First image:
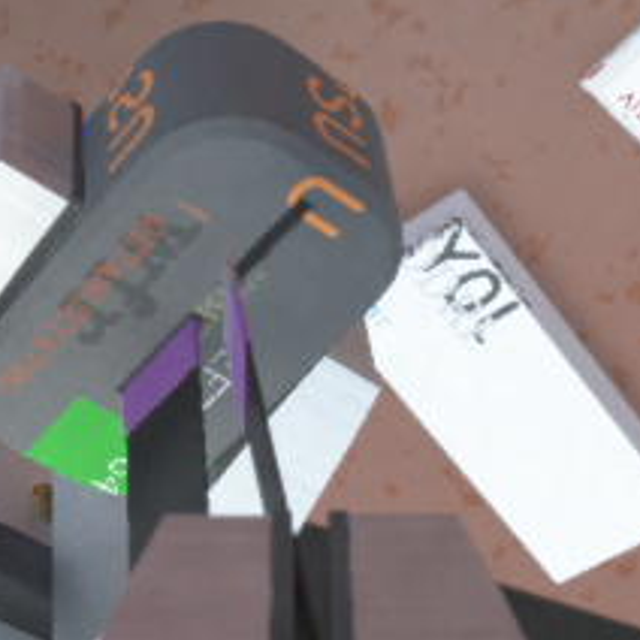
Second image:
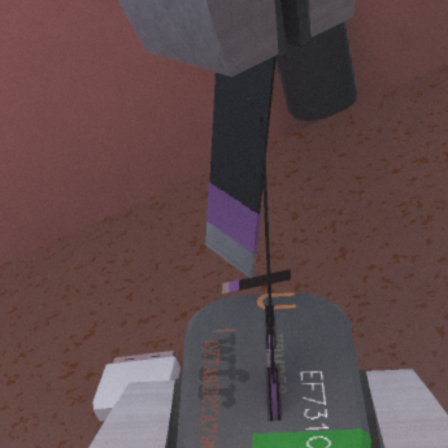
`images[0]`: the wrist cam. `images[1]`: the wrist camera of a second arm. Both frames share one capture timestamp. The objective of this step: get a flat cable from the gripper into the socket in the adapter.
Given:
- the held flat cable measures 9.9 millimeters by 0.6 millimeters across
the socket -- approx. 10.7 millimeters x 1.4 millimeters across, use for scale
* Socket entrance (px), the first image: [266, 246]
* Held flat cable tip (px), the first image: [226, 297]
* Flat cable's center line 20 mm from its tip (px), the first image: [271, 492]
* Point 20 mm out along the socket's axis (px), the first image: [284, 406]
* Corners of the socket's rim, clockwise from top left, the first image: [301, 198], [314, 207], [232, 291], [219, 283]
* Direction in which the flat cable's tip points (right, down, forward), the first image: [-0.17, -0.75, 0.64]
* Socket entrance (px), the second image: [270, 324]
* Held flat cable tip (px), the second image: [229, 260]
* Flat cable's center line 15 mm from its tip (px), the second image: [236, 162]
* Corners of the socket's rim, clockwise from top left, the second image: [264, 303], [273, 303], [276, 347], [266, 348]
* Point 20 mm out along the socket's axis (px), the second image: [265, 207]
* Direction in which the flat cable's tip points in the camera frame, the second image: [-0.08, 0.74, 0.67]
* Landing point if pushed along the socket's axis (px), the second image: [234, 324]
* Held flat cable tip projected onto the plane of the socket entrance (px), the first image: [219, 209]
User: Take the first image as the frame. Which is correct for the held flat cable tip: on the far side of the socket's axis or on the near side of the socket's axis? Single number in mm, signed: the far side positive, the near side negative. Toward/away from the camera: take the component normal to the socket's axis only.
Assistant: -4.1
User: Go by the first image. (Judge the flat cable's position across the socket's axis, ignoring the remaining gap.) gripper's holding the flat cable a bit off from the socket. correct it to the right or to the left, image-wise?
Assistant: to the right
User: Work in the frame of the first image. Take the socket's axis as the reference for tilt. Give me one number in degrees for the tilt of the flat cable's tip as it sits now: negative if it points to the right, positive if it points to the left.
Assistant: +5°
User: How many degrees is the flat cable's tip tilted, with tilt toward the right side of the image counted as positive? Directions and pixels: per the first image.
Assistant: -5°
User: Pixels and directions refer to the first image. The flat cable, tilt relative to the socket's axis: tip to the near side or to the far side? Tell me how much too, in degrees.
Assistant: 5 degrees to the near side
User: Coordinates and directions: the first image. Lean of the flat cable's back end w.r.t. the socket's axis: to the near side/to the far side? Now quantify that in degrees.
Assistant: 5 degrees to the far side
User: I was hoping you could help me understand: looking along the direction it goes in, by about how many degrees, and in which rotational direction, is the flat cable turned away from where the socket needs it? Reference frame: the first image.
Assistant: 40° counterclockwise
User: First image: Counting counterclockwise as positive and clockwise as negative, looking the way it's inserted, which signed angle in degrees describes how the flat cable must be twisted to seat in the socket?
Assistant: -40°
